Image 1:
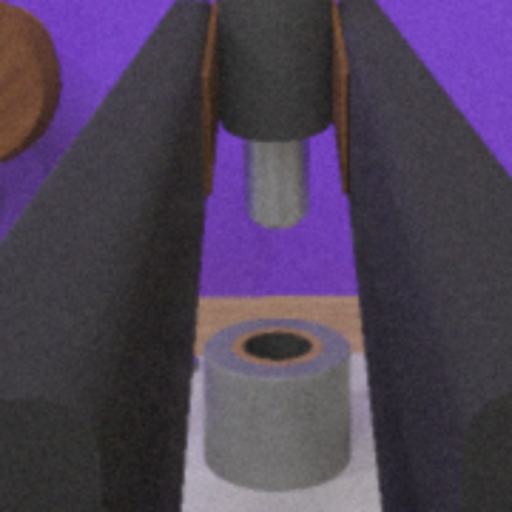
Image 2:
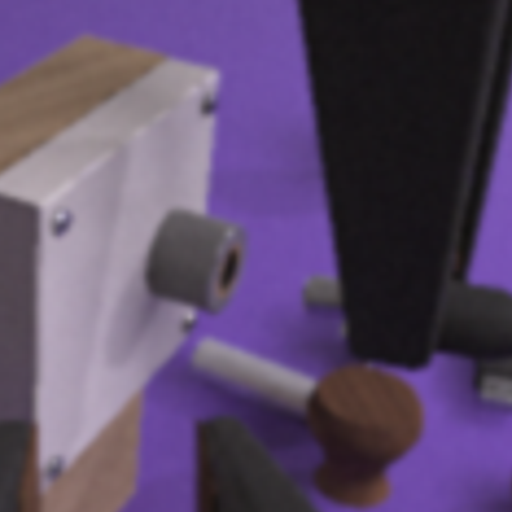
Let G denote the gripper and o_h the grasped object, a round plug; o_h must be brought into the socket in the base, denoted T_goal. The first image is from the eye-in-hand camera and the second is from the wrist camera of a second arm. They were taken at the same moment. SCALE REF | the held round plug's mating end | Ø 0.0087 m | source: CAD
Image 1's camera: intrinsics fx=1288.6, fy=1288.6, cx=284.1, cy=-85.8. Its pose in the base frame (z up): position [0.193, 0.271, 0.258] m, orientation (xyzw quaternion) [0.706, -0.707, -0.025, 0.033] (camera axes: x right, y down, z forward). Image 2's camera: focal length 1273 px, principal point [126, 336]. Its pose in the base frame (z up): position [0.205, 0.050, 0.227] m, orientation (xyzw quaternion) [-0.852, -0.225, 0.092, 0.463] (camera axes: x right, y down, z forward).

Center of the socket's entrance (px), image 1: [277, 346]
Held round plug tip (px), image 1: [277, 218]
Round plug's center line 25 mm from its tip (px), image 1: [275, 40]
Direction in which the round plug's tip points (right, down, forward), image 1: [0.01, 0.97, 0.22]
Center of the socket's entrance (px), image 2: [228, 270]
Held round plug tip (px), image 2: [306, 294]
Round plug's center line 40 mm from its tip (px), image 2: [500, 326]
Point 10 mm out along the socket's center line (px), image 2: [272, 284]
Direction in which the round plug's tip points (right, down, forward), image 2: [-0.89, -0.17, 0.43]
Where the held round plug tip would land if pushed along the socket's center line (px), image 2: [229, 270]
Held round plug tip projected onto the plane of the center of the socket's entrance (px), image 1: [277, 346]
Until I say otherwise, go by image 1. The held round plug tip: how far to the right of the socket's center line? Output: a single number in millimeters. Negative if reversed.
0.0
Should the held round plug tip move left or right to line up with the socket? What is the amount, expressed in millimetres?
0.0 mm
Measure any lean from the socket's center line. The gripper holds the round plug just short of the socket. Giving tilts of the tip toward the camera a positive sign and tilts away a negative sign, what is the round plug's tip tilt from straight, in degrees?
-8°
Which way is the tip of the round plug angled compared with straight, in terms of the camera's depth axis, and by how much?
Away from the camera, 8°
